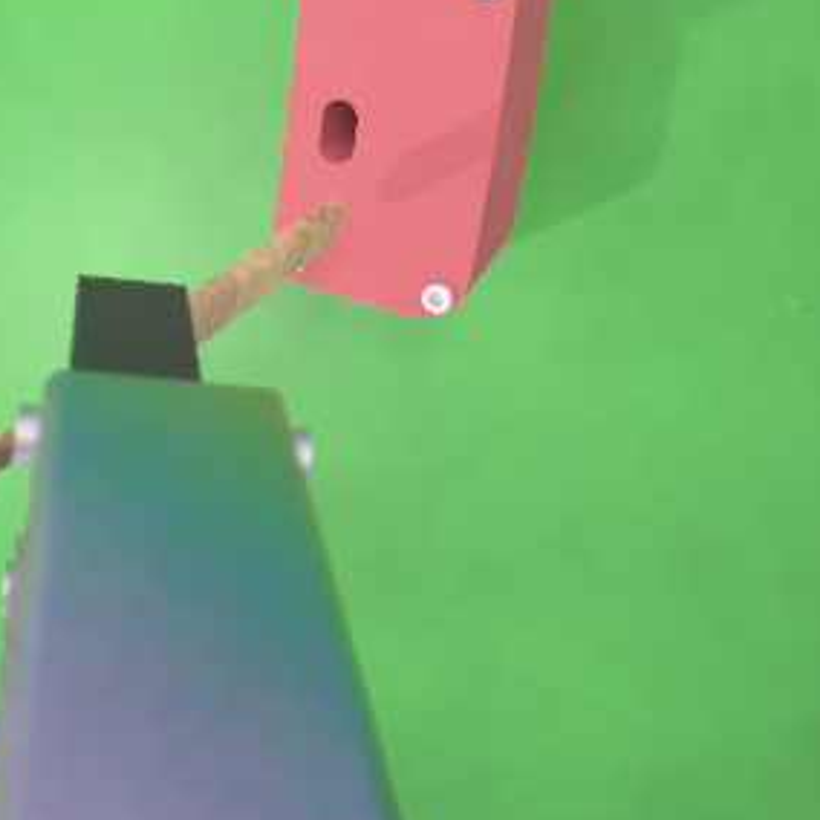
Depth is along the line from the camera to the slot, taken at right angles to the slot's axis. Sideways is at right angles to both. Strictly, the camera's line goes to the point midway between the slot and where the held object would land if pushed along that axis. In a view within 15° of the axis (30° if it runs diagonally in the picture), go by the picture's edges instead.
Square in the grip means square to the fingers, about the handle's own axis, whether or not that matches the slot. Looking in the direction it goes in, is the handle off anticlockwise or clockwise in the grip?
clockwise

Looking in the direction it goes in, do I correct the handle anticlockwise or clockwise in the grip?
anticlockwise

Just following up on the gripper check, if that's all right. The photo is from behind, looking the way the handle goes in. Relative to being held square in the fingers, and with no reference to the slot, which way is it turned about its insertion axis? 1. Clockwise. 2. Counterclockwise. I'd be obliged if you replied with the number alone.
1

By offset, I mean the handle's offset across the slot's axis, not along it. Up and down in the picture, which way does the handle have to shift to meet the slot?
Up

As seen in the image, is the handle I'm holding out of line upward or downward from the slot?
downward

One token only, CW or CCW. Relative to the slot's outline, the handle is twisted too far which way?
CW

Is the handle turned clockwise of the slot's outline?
Yes.

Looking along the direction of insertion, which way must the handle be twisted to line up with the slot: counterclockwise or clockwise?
counterclockwise
